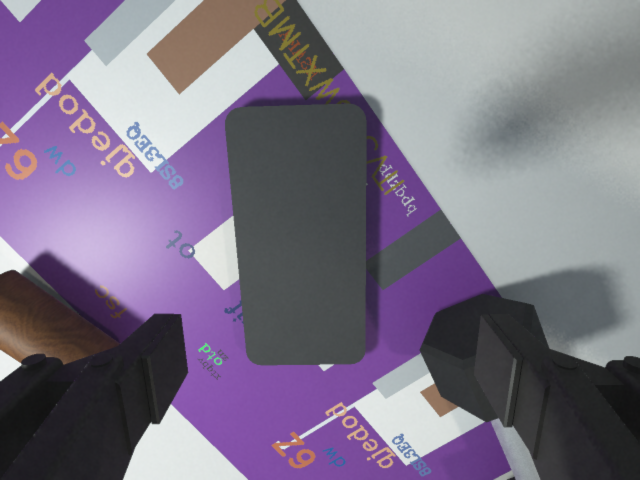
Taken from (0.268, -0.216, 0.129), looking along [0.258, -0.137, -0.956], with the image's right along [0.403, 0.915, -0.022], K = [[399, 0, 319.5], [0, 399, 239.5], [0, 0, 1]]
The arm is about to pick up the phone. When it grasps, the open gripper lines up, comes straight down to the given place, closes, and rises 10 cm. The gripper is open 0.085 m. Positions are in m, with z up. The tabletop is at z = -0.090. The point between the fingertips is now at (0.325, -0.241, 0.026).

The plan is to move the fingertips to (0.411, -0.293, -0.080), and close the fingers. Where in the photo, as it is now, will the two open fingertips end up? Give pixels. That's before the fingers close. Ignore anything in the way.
(238, 392) and (375, 393)

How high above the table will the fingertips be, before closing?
0.010 m

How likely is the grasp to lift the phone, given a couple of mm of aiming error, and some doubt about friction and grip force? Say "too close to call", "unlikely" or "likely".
unlikely
